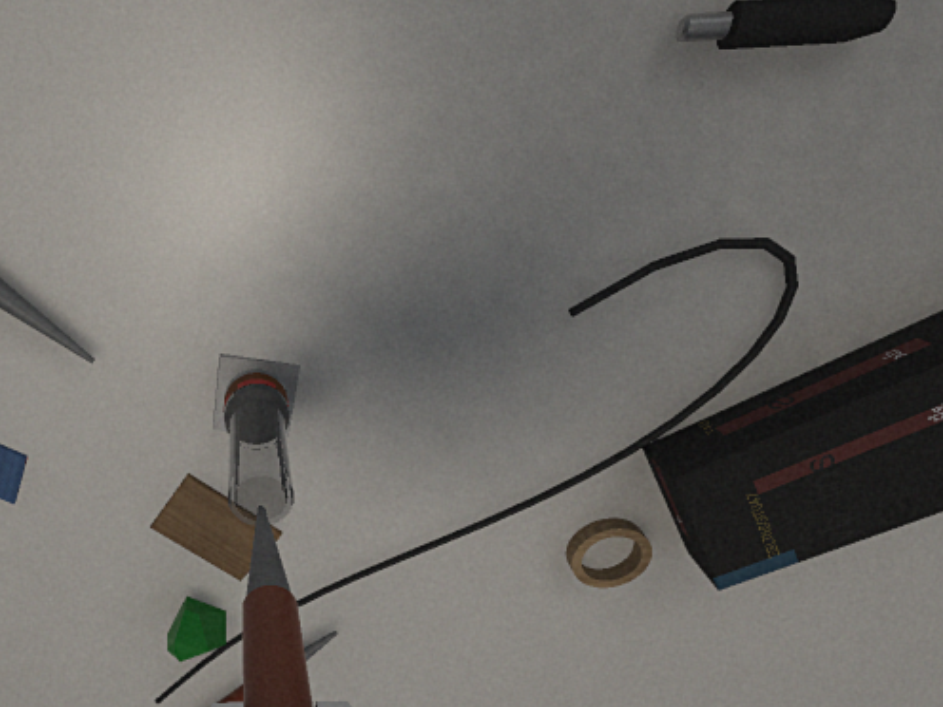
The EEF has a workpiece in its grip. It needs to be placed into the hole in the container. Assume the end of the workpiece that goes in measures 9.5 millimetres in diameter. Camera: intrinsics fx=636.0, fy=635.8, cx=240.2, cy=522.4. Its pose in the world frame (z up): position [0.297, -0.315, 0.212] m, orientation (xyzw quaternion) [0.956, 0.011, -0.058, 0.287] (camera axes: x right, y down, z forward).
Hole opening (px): (260, 498)
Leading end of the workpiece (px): (261, 508)
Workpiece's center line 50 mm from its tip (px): (271, 625)
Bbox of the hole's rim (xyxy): [234, 475, 287, 520]
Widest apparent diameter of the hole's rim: 53 px
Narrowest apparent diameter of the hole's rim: 45 px
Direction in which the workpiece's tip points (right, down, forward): [-0.01, -0.45, 0.89]
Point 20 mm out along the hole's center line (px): (263, 543)
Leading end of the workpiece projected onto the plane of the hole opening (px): (260, 492)
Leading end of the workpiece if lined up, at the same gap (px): (261, 515)
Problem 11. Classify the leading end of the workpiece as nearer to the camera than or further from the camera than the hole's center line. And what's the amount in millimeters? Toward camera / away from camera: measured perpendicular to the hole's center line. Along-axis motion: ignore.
Nearer, 2.0 mm
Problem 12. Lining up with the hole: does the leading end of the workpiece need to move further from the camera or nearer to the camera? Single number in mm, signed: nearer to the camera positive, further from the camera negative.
-2.0
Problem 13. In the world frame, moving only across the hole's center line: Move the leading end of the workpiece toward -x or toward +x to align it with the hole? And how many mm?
+x, 0.1 mm
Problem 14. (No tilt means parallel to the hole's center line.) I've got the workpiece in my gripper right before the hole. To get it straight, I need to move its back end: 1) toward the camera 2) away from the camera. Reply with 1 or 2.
2
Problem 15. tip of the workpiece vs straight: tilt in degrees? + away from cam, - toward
+7°
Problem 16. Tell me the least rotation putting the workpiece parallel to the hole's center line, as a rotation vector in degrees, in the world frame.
[7, 0, -1]
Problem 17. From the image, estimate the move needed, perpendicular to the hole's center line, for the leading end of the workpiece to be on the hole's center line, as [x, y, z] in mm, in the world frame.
[0.1, -2.0, 0.0]
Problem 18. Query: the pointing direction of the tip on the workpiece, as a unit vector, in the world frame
[-0.12, -0.12, -0.99]
